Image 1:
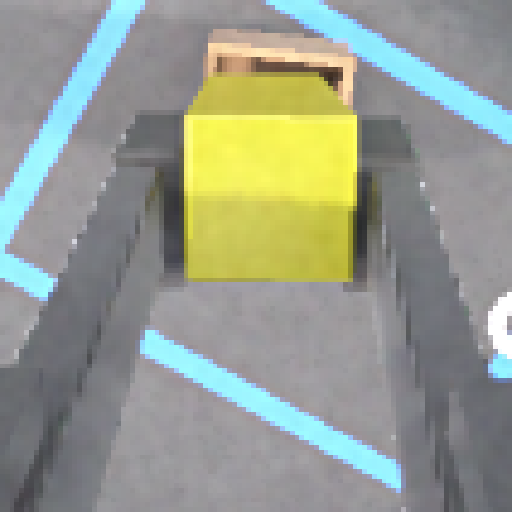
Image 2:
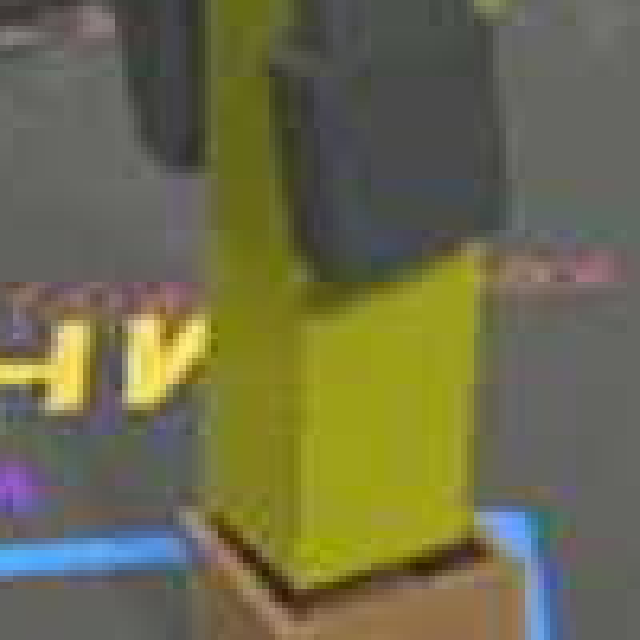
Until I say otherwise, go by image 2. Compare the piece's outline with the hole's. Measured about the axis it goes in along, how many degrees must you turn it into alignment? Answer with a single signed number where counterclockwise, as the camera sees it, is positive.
-5.3 degrees
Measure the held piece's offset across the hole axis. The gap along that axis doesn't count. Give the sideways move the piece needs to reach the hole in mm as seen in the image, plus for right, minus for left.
+1 mm
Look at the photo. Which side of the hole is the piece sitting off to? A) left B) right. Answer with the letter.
A
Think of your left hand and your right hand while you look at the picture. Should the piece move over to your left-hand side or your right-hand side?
It should move over to the right-hand side.
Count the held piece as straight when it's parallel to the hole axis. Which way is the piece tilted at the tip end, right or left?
Left
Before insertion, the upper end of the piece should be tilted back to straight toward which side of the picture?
Left
